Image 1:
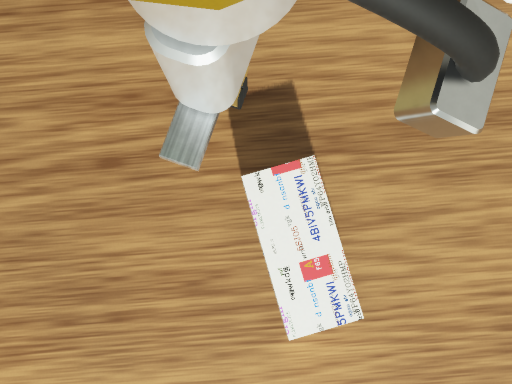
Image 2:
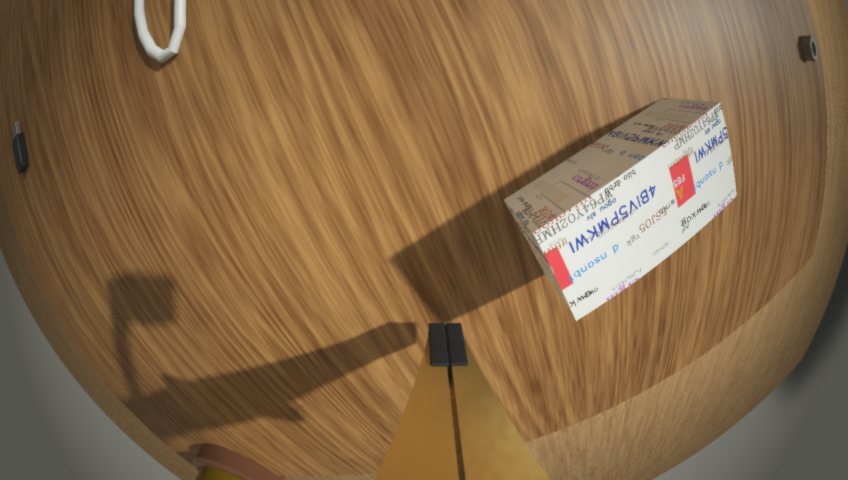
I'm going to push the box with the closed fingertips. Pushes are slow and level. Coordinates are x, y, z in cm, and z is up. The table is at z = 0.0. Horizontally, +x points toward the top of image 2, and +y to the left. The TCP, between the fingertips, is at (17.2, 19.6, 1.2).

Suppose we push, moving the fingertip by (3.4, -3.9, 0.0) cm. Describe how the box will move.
It slides along with almost no turn.
